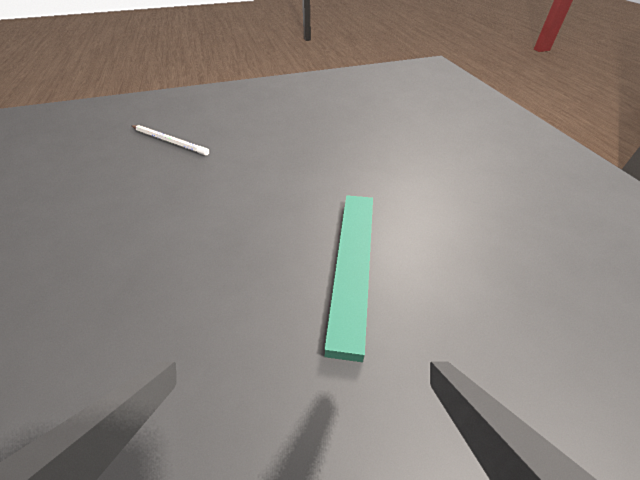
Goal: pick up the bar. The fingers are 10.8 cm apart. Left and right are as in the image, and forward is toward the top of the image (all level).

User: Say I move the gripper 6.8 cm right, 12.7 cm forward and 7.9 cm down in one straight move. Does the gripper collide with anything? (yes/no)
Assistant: no
